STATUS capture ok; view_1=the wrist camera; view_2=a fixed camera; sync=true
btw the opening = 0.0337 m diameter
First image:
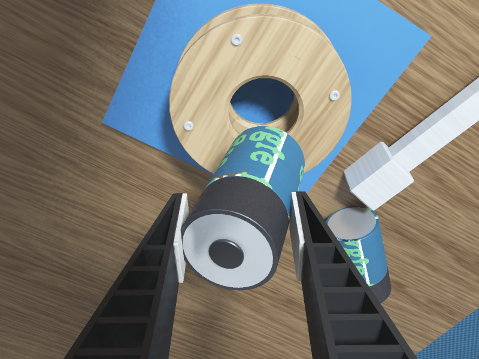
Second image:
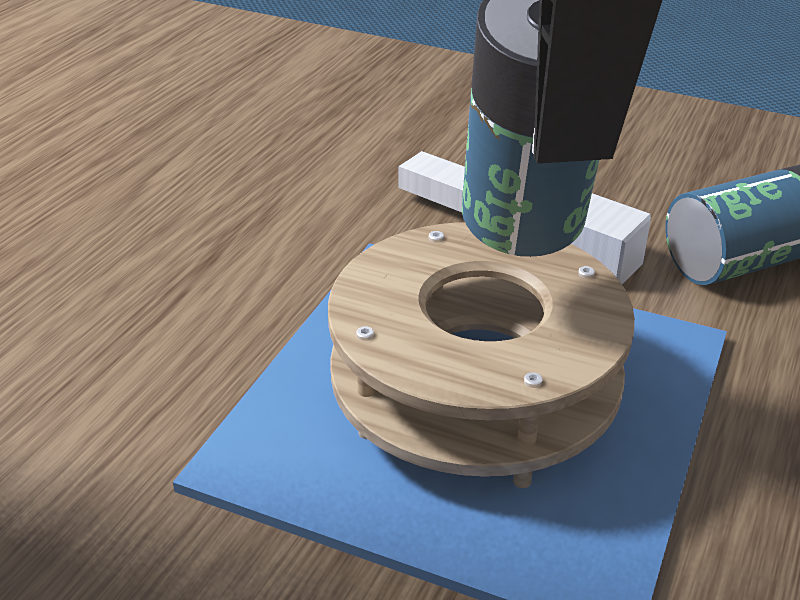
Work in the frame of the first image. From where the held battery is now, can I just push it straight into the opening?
Not yet. Tilt the held battery's rear end 15° right and 3° away from the camera, pivoting on its tip. Move the held battery 1 mm right and 9 mm toward the camera. Then push it straight in.

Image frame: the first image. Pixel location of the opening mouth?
(263,113)

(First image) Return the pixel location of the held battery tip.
(266,160)

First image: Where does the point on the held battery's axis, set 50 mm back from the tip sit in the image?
(235,231)

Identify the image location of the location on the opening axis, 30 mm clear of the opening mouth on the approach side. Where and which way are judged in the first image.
(267,144)

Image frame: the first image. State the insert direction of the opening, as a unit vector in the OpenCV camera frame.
[0.00, -0.55, 0.84]

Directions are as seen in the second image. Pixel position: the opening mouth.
(485,299)

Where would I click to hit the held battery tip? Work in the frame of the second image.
(523,210)

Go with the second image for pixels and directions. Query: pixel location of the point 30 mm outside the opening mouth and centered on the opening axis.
(491,208)

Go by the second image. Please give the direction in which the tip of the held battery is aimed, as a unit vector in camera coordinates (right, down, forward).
[-0.01, 0.62, 0.78]

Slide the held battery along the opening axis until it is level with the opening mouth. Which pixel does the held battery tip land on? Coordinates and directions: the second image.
(515,297)

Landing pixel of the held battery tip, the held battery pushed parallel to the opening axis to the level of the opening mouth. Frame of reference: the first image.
(263,130)

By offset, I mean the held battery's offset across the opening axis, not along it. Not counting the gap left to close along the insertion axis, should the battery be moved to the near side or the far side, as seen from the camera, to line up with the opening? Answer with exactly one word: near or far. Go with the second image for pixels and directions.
near

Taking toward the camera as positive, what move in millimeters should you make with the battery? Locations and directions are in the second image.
2 mm
